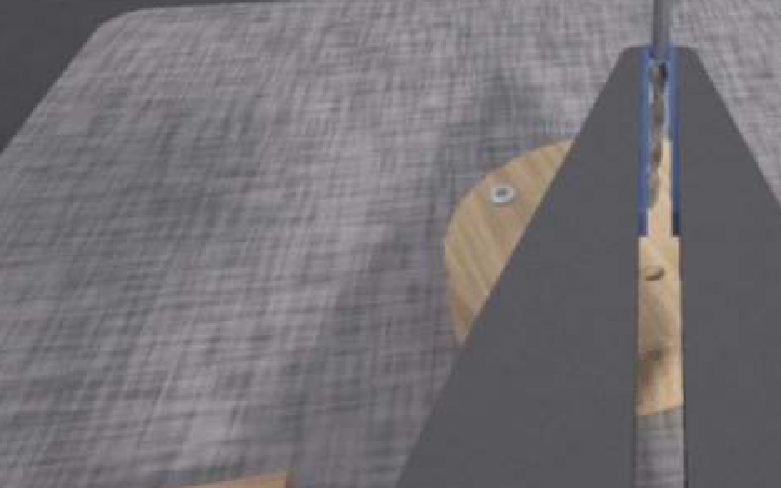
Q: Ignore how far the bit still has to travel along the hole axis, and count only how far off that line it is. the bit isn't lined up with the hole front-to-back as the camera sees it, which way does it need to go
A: forward, toward the camera
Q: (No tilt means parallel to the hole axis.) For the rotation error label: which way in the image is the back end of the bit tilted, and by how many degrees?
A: Right, 3°
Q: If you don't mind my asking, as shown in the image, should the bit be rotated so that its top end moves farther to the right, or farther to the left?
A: Its top end should move 3° farther to the left.
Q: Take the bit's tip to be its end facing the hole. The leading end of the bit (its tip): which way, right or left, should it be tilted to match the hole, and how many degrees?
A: Right, 3°
